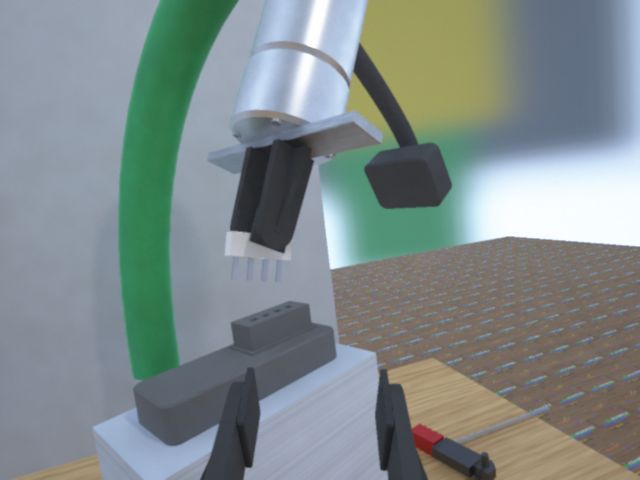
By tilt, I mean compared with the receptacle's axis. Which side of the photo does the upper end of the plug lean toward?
The right.

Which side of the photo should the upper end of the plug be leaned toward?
The left.

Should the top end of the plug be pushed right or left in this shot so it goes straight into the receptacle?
Left.

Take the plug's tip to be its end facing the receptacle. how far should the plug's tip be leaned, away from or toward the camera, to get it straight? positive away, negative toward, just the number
+9.0°

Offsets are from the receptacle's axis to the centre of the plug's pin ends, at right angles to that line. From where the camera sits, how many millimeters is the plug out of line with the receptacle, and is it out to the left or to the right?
5 mm, to the left

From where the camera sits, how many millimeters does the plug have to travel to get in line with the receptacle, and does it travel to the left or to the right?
5 mm, to the right

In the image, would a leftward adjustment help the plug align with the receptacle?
No

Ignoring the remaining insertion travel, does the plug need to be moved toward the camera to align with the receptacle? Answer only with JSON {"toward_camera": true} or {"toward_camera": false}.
{"toward_camera": false}
